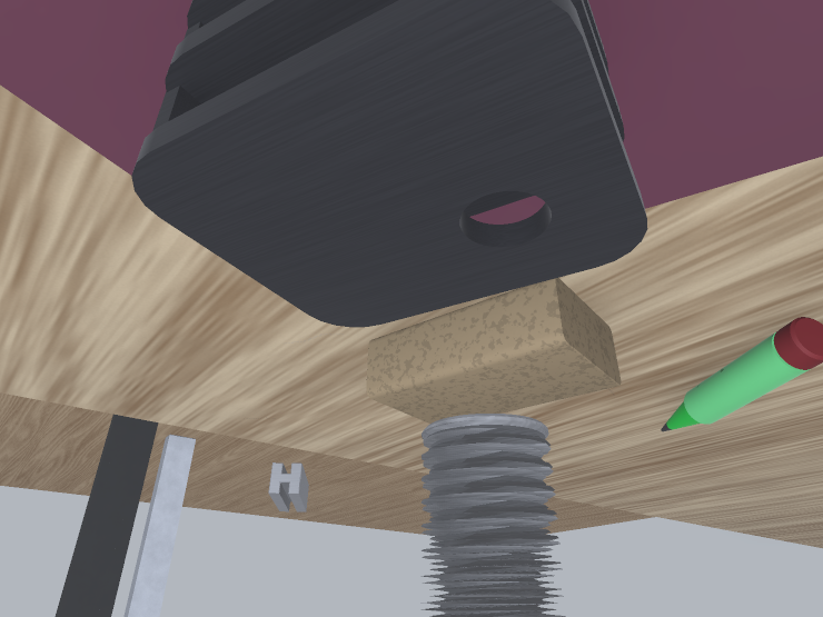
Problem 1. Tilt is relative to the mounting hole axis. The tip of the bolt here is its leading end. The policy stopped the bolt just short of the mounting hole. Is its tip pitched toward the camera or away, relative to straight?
Its tip is pitched toward the camera.

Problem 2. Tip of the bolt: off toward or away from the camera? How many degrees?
Toward, 3°

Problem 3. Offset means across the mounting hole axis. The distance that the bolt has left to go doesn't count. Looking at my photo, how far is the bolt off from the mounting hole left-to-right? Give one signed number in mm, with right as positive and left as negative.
-4.0 mm

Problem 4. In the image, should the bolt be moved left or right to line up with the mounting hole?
Right

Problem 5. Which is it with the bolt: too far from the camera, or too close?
Too close to the camera, 12.7 mm.
